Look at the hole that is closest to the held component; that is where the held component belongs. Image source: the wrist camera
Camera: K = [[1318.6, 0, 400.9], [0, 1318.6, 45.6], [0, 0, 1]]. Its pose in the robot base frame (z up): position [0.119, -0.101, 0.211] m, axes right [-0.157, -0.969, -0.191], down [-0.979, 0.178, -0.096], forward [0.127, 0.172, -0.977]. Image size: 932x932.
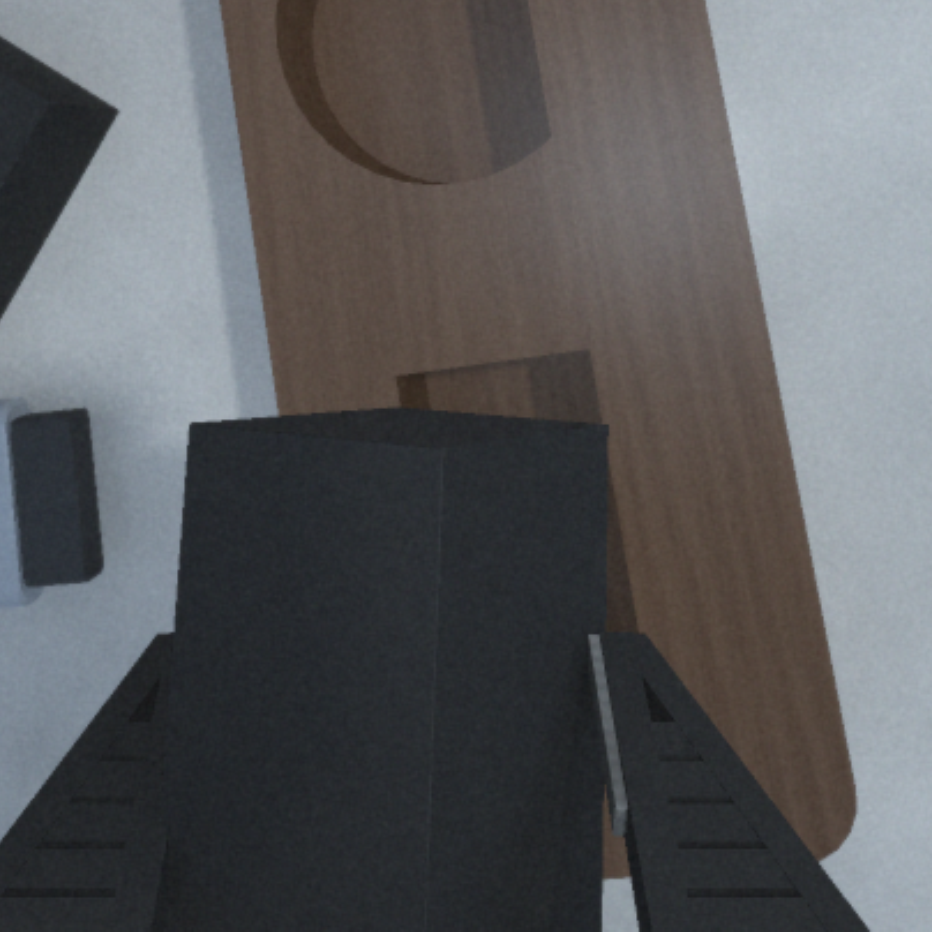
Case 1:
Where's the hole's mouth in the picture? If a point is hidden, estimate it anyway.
x=523, y=560
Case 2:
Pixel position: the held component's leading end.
x=491, y=659
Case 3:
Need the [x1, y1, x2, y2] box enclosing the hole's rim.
[395, 349, 660, 773]
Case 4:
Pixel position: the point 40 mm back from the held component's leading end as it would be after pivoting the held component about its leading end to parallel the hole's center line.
x=430, y=836
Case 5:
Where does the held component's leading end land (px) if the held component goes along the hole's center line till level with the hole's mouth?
x=522, y=570
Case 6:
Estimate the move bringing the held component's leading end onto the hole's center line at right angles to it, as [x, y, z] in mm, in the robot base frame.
[1.3, -0.4, 0.0]
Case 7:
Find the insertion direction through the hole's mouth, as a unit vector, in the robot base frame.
[0.00, 0.00, -1.00]
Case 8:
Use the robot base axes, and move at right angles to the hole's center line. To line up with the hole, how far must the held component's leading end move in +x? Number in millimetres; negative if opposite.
1.3
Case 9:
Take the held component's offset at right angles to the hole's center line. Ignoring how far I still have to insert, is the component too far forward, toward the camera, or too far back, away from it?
It's too far back.
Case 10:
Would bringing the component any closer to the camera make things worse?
No
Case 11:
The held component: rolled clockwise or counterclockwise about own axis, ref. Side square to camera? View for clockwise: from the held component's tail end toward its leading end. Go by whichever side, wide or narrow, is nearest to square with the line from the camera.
Clockwise
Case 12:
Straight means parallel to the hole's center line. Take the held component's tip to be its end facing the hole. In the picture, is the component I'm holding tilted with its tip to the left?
No
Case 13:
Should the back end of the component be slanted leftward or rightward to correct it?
It should be slanted rightward.
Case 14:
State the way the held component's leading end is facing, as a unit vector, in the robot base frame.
[-0.16, -0.28, -0.95]
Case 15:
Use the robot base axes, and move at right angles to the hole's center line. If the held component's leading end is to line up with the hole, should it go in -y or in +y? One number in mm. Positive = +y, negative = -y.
-0.4
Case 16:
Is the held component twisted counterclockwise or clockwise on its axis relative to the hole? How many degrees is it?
Clockwise, 10°
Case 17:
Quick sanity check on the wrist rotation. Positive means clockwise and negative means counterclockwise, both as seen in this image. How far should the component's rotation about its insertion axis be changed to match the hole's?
-10°
